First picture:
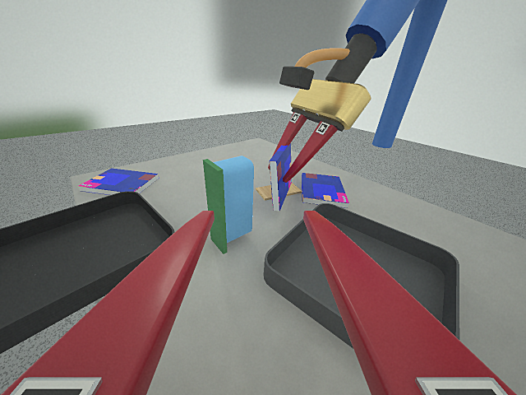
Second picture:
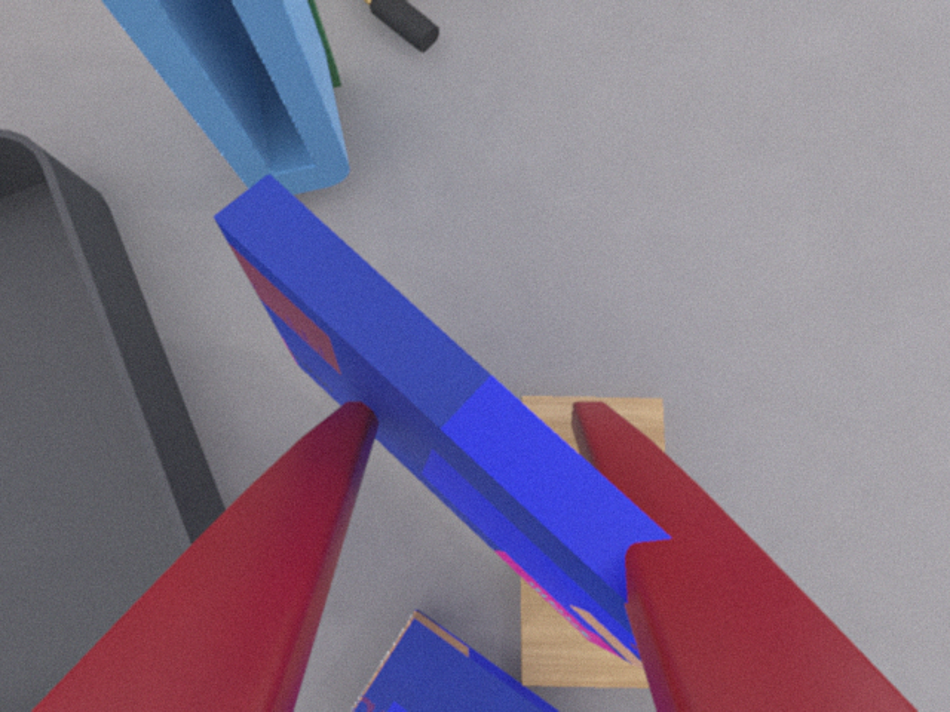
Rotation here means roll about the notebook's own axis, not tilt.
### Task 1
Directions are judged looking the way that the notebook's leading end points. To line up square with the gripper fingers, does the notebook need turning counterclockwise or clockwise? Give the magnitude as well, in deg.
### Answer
counterclockwise, 11 degrees
